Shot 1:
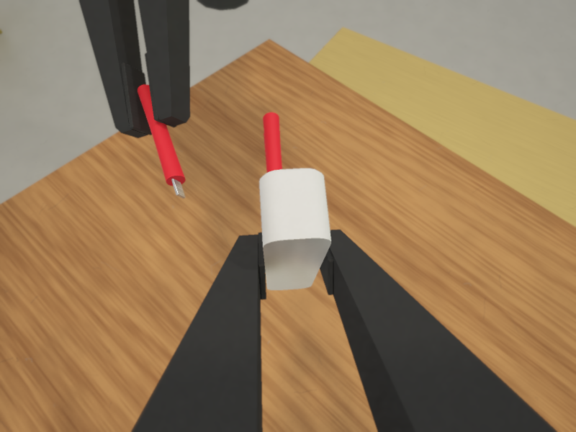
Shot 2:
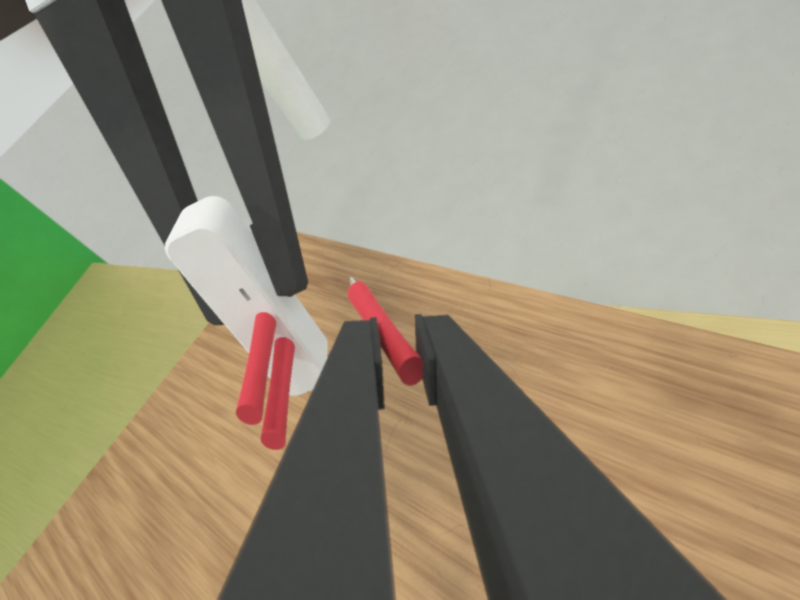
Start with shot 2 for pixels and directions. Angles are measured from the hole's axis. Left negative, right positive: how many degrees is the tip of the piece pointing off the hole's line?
-14°
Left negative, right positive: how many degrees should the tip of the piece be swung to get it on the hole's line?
14°
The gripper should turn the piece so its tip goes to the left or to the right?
So the tip goes to the right.
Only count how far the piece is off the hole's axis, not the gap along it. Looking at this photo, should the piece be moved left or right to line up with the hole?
It should be moved left.
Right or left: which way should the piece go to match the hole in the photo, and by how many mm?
Left, 25.0 mm
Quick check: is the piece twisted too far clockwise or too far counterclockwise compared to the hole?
clockwise
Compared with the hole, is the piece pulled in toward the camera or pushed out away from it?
Pulled in
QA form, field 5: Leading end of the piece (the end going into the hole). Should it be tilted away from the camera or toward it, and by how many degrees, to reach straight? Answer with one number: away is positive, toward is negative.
-10°
